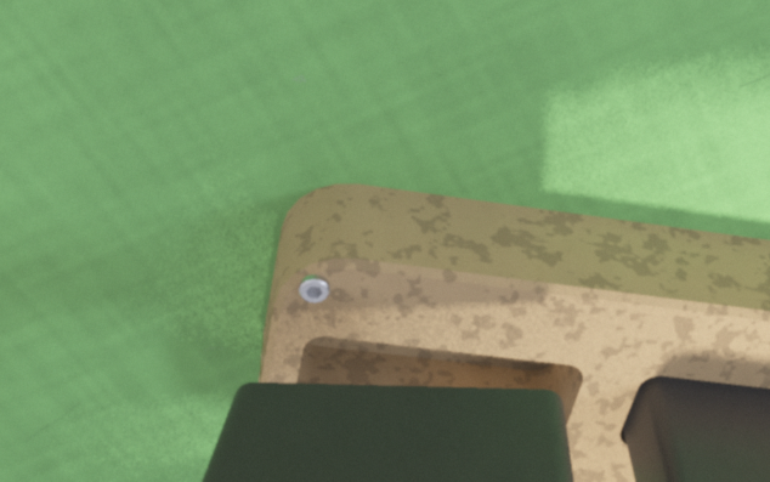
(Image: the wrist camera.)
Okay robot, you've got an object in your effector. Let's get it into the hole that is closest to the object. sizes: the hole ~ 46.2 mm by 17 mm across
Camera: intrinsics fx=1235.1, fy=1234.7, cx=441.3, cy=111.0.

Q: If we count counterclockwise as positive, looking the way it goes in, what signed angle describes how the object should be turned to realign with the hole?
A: -10.8°
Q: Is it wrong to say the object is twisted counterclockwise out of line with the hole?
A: No
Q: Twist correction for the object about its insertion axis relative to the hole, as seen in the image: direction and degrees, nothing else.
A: clockwise 10.8°
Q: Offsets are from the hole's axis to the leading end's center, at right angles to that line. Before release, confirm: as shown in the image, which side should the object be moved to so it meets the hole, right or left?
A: Right
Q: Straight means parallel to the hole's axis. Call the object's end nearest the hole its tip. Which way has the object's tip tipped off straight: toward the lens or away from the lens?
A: Away from the lens, by 17.2°.
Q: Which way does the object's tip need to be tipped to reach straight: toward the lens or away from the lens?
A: Toward the lens, by 17.2°.
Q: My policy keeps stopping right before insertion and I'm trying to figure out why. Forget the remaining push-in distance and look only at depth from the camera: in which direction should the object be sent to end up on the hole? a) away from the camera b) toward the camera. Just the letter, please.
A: a
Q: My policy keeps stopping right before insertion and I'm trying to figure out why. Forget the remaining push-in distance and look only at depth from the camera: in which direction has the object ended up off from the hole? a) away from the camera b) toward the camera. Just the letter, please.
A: b
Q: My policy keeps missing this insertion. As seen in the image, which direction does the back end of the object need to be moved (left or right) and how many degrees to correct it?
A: Right, 3.8 degrees
